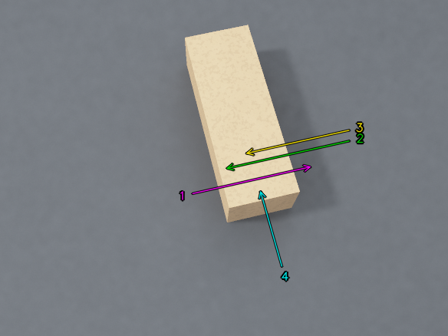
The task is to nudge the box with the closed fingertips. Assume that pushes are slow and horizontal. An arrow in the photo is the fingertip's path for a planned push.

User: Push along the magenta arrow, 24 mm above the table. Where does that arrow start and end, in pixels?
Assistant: From [192, 193] to [310, 166]

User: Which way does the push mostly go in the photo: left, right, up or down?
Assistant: right

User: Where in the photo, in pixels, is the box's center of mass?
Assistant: [237, 122]

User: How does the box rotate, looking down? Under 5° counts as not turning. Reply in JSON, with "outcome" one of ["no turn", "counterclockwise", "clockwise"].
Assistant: {"outcome": "counterclockwise"}
